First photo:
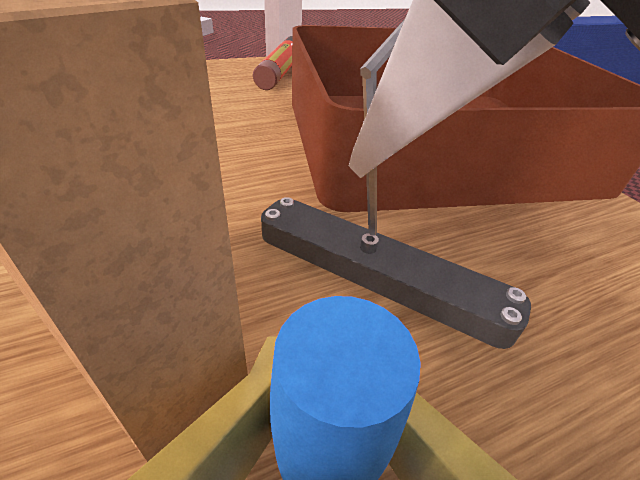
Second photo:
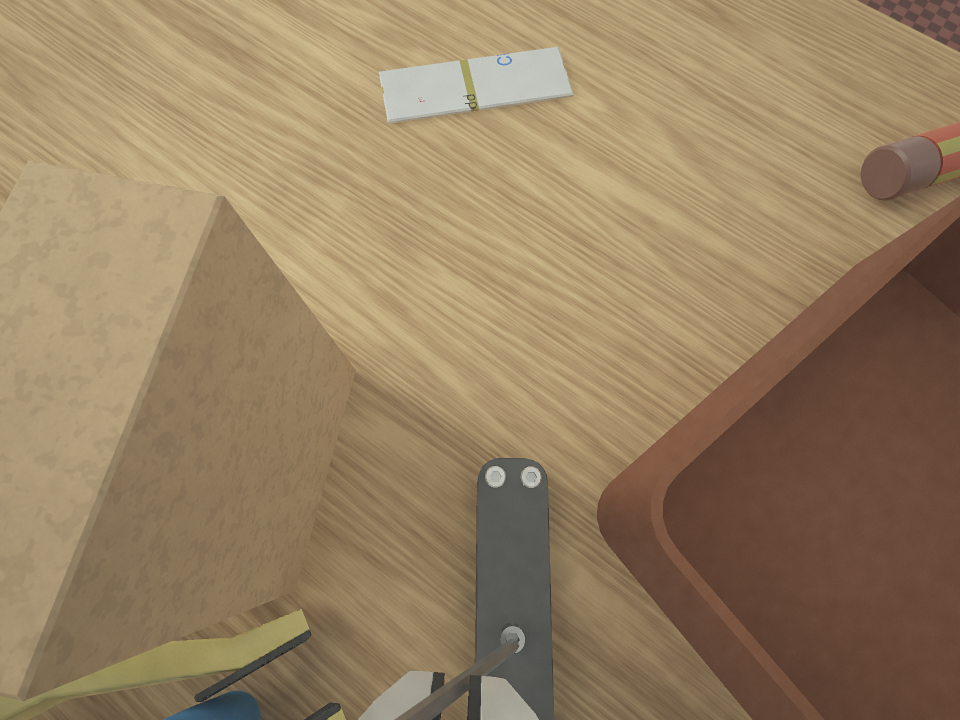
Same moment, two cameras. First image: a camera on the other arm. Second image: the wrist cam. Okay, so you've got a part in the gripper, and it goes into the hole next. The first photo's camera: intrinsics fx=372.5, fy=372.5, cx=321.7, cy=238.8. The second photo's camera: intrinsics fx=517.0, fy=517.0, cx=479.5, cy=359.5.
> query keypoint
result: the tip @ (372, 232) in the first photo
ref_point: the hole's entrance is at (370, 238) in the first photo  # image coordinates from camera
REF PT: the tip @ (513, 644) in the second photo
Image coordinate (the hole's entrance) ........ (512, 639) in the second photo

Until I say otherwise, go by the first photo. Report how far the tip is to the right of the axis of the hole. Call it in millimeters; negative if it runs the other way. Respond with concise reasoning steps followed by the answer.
Tip at (372, 232), hole at (370, 238)
Gap along the axis ≈ 3.3 mm
Pushed straight in, it lands at (371, 239)
Its miss has a component of 1.3 px to the right
Scale that way ≈ 2.74 px/mm
Offset = 1.3 / 2.74 = 0.5 mm
Answer: 0.5

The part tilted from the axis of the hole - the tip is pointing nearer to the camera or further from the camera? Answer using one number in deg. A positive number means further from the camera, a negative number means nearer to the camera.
19

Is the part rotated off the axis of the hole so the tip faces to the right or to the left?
Right

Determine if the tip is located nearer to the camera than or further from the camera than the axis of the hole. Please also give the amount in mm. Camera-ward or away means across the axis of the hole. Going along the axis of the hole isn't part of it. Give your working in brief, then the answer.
Tip at (372, 232), hole at (370, 238)
Gap along the axis ≈ 3.3 mm
Pushed straight in, it lands at (371, 239)
Its miss has a component of 0.3 px nearer to the camera
Scale that way ≈ 1.74 px/mm
Offset = 0.3 / 1.74 = 0.2 mm
Answer: Nearer, 0.2 mm
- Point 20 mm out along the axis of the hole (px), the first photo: (378, 193)
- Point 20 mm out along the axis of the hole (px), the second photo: (520, 659)
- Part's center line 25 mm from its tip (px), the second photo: (482, 668)
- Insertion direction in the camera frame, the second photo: [-0.02, 0.30, 0.95]
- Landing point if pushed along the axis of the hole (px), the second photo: (512, 642)

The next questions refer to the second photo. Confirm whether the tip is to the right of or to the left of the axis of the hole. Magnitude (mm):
0.0 mm

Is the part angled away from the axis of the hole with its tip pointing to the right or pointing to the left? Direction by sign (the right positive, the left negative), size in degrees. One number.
20
